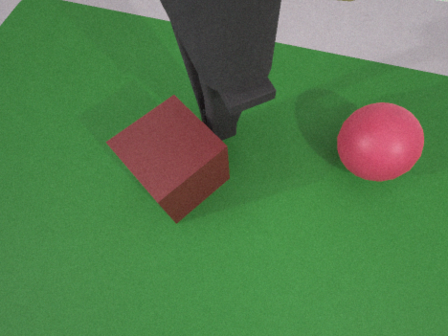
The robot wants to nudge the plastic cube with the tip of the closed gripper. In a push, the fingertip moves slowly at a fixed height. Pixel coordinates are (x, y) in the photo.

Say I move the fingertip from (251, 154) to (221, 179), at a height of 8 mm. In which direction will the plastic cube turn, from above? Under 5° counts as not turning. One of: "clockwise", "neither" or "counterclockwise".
clockwise
